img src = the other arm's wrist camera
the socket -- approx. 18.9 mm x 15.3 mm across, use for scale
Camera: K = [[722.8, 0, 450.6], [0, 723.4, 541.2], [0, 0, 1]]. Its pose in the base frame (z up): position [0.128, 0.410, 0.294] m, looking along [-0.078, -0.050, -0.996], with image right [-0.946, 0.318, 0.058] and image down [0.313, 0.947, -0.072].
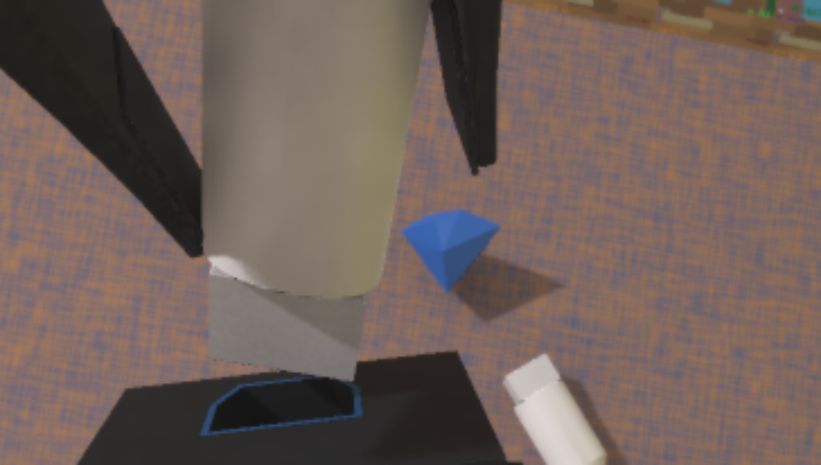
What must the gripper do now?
Tilt the gripped connector's back end 14° left and 16° to the far side, pivoting on its tip. Roll it 3° counterclockwise, as seen from its back end. Shift the gripped connector 1.8 mm left and 3.9 mm to the near side. Then push it straight in.
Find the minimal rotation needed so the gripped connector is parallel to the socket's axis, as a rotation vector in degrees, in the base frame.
[15, 7, 13]
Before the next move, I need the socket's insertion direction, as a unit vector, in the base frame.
[0.15, 0.78, -0.60]
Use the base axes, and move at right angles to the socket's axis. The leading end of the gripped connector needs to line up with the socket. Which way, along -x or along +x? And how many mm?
+x, 1.8 mm
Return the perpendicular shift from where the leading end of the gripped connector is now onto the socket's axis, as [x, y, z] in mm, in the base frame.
[1.8, 2.2, 3.3]
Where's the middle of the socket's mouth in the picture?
(285, 401)
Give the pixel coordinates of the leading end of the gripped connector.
(286, 341)
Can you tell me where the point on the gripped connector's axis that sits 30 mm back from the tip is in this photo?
(308, 100)
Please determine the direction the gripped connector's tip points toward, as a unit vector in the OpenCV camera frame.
[-0.24, 0.69, 0.68]
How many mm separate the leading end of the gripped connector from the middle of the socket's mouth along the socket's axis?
6.9 mm
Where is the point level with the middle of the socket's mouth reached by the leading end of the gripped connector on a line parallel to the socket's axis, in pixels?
(296, 389)
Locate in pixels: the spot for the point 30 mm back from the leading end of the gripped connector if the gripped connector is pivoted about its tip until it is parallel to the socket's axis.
(236, 84)
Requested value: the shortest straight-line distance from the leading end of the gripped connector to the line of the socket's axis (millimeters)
4.3 mm
